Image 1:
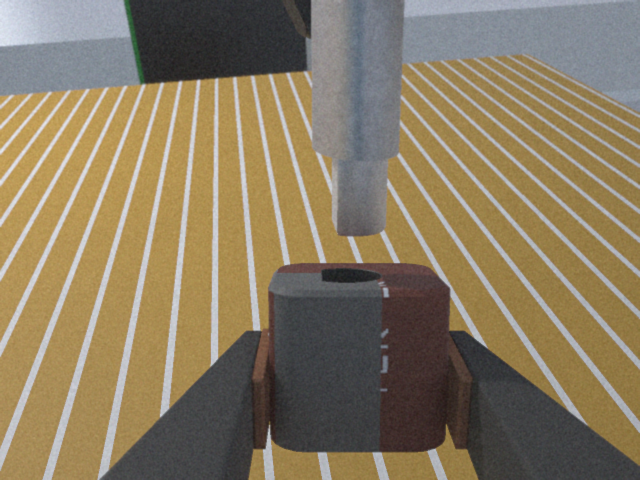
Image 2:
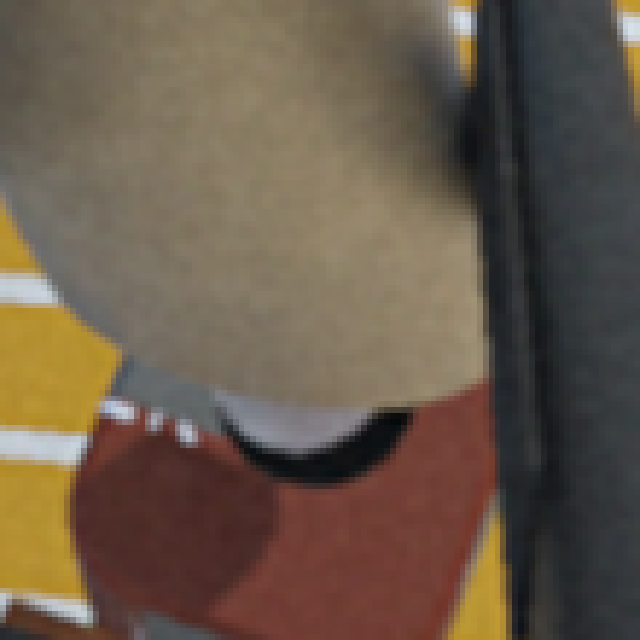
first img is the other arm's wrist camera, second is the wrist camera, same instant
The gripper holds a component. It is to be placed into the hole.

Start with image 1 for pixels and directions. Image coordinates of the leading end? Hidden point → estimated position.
(352,228)
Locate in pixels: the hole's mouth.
(345,275)
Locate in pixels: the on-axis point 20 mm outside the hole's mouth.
(345,168)
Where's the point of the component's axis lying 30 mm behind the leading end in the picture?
(355,58)
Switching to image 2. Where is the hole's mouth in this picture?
(315,389)
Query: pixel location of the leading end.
(300,365)
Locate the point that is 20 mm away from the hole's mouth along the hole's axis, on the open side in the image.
(319,300)
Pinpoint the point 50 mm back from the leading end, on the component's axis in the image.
(177,42)
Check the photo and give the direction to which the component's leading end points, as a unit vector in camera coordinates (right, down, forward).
[0.14, 0.42, 0.90]
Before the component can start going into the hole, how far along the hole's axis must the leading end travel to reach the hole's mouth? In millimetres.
9 mm
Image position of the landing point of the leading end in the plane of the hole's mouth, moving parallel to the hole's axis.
(299,403)
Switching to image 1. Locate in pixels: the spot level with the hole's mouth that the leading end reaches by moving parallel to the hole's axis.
(352,275)
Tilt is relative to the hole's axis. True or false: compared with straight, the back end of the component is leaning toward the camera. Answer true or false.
true
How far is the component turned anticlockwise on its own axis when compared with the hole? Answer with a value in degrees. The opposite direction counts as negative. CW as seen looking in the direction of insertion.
4
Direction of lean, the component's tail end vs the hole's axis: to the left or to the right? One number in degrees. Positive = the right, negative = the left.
0
